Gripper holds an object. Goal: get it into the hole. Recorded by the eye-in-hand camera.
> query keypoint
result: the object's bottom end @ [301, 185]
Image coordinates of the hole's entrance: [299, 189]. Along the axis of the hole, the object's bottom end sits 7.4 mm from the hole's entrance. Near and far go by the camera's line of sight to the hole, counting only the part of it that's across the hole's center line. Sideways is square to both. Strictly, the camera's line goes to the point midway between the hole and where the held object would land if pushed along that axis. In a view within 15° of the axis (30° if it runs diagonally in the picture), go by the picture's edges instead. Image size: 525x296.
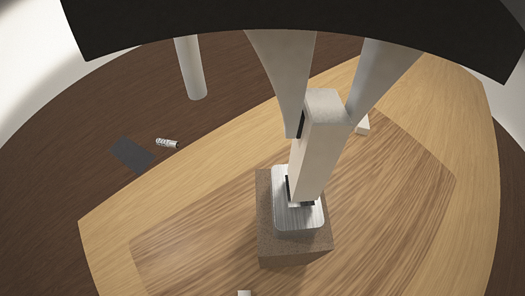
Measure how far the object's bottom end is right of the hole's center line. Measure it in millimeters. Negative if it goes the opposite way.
+0.5
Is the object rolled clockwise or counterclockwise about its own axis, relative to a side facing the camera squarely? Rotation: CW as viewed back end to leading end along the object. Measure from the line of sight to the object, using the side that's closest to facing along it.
counterclockwise
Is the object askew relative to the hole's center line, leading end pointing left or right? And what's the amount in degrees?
0°
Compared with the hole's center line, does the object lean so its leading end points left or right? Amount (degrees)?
0°
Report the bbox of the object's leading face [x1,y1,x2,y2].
[288, 170, 315, 201]
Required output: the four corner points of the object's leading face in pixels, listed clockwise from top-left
[288, 171], [309, 170], [315, 199], [292, 201]
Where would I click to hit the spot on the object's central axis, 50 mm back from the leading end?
[315, 141]
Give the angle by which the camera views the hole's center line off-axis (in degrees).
29°
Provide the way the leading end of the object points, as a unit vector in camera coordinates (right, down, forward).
[0.00, 0.63, 0.77]
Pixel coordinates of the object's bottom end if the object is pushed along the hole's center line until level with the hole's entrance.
[300, 189]
